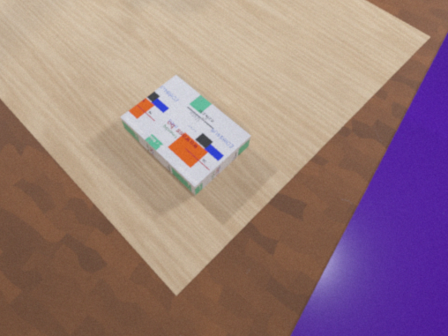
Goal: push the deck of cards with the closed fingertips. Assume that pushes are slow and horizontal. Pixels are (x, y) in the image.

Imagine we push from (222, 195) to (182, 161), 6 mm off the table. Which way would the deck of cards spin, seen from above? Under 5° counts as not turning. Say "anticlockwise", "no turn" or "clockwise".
clockwise
